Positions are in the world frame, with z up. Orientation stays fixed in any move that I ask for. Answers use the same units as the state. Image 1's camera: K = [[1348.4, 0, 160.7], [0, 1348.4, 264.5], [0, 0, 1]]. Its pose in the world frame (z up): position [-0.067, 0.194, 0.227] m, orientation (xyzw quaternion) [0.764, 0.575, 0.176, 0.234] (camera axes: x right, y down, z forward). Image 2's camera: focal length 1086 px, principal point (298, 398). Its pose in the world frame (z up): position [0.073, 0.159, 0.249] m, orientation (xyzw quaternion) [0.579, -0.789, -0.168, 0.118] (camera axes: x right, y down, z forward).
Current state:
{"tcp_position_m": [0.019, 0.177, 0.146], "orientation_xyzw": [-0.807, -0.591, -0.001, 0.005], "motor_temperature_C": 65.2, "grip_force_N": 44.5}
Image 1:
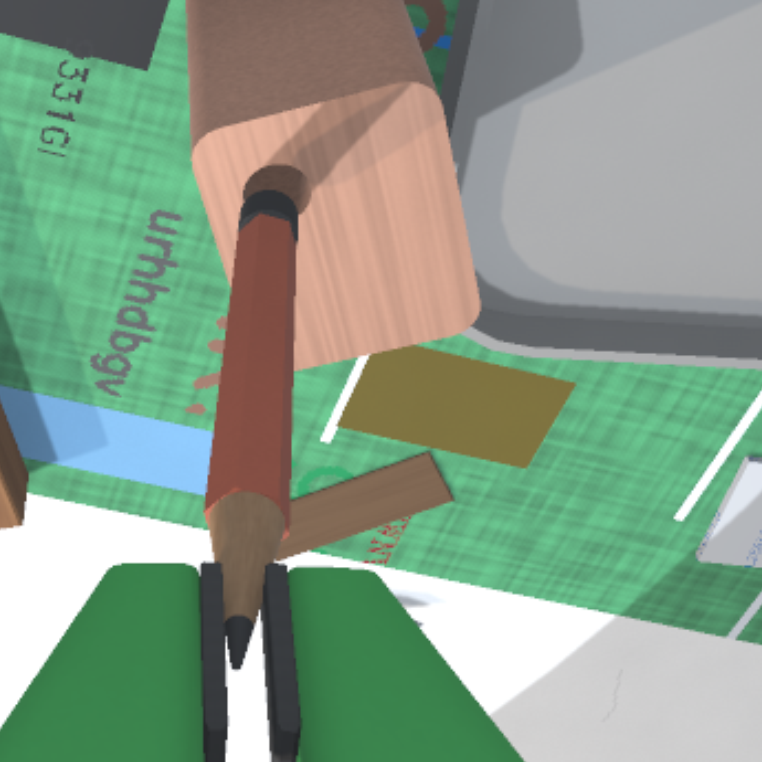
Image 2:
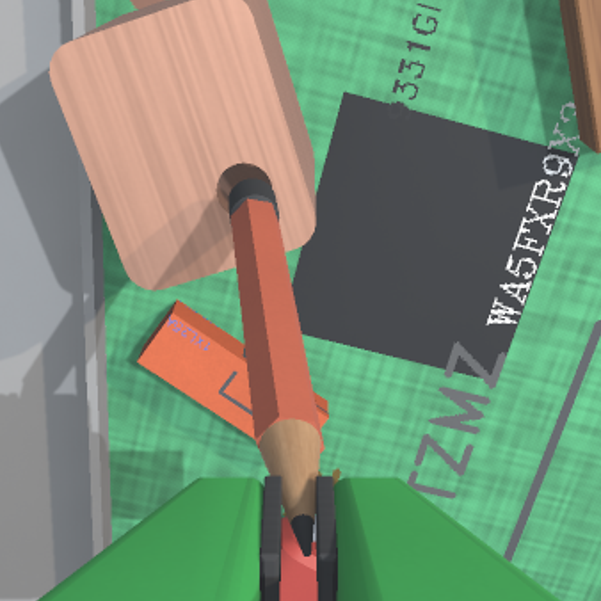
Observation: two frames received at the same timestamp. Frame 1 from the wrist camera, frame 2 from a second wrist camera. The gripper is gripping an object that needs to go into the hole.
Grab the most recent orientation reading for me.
[-0.807, -0.591, -0.001, 0.005]
